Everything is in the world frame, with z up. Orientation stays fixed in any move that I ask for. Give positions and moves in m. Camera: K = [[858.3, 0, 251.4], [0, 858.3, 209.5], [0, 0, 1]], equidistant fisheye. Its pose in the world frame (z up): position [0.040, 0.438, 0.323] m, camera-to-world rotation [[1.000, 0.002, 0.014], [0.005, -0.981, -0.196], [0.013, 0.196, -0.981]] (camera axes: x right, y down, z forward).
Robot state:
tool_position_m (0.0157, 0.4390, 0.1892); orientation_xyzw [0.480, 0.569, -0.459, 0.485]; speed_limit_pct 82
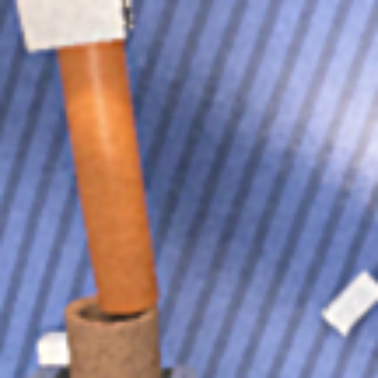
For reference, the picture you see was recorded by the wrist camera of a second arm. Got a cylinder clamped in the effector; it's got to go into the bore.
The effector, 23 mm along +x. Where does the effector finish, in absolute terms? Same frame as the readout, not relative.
(0.0387, 0.4390, 0.1892)
